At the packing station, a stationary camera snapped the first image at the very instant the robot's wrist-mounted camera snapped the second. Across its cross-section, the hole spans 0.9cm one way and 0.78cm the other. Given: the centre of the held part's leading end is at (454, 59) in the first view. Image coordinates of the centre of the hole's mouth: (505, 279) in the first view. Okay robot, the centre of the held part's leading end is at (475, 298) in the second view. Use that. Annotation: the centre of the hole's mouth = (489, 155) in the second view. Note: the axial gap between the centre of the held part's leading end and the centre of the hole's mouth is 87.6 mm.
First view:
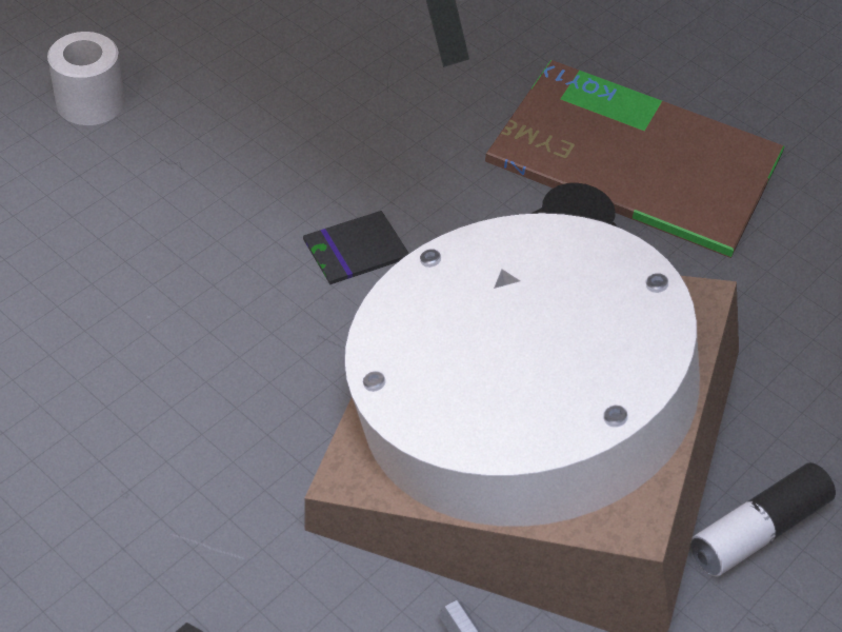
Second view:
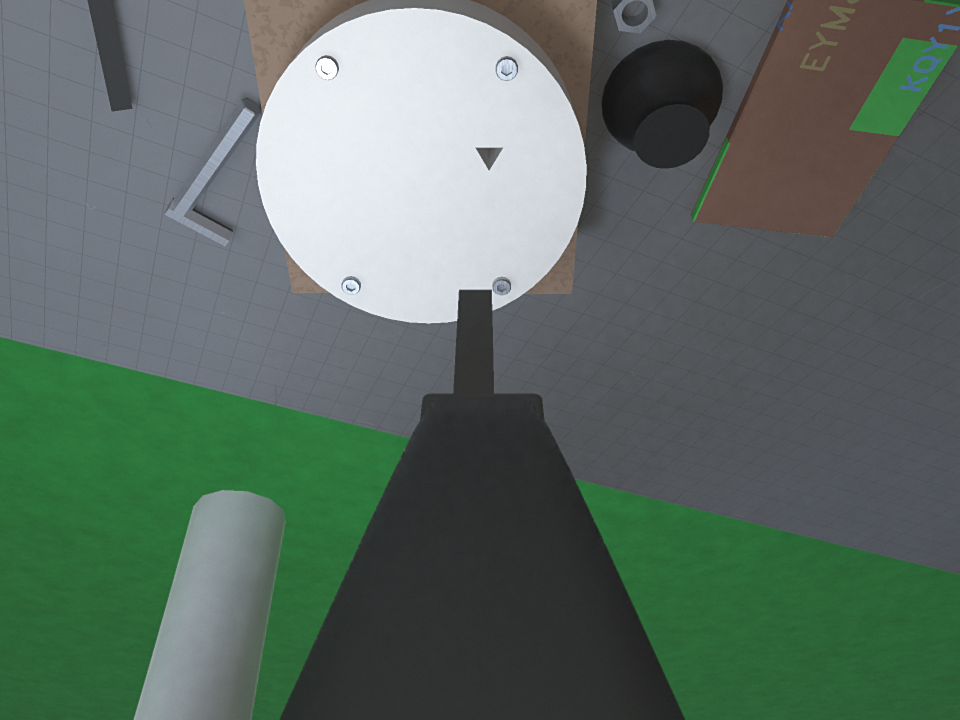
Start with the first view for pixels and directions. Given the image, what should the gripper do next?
Tilt the held part's tail end 2° right, pivoting on its tip. Move the held part 2 mm right and 3 mm away from the camera. Then guide it straight in.
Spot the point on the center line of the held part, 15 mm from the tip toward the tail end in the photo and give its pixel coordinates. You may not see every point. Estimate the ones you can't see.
(443, 12)
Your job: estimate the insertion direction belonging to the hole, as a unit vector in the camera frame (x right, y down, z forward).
[0.18, 0.68, 0.71]
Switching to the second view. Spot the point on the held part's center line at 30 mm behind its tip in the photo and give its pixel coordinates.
(474, 374)
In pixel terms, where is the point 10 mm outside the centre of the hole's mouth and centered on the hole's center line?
(489, 167)
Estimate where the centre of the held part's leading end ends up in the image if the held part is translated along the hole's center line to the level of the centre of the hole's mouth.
(477, 154)
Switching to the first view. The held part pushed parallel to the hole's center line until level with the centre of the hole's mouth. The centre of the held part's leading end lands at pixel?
(501, 288)
